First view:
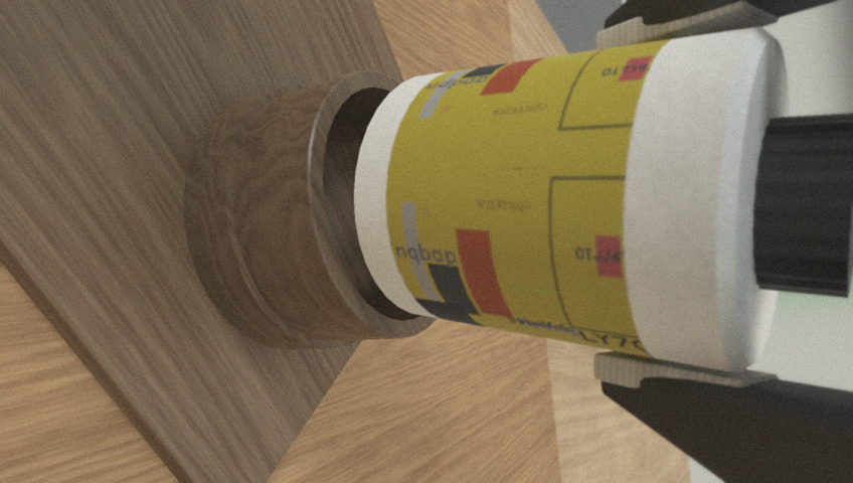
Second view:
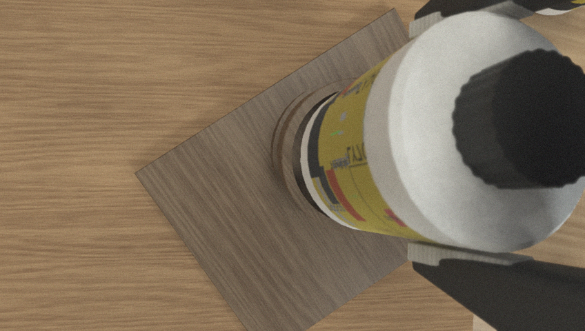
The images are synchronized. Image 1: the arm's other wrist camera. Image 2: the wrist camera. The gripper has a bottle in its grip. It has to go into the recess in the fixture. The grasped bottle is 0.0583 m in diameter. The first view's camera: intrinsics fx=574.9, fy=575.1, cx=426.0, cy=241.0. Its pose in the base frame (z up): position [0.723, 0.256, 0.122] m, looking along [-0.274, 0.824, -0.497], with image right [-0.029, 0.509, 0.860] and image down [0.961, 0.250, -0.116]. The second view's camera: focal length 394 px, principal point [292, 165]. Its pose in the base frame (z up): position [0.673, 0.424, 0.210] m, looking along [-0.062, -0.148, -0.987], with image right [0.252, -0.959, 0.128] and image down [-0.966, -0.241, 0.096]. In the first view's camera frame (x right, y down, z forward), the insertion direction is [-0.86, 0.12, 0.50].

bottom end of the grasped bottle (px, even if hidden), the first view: [432, 197]
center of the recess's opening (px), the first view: [399, 203]
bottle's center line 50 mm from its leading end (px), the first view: [636, 201]
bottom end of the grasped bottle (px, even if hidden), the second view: [367, 158]
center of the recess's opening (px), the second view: [359, 156]
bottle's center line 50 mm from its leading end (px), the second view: [444, 141]
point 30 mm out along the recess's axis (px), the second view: [384, 162]
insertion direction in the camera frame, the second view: [-0.13, -0.10, 0.99]
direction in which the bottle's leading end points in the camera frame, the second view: [-0.26, 0.09, 0.96]
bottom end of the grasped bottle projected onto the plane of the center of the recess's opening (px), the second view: [359, 157]
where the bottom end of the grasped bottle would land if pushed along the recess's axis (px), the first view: [399, 203]

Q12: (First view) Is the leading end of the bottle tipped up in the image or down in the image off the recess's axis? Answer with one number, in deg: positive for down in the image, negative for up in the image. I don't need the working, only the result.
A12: -9

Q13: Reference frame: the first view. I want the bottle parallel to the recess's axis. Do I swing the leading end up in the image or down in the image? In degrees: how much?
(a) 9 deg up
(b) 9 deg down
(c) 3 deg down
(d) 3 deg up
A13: b

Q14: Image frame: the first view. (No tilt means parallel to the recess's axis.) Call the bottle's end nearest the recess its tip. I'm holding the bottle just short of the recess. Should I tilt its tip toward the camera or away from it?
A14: Toward the camera.

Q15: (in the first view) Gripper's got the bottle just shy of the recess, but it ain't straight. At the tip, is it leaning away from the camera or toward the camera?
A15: Away
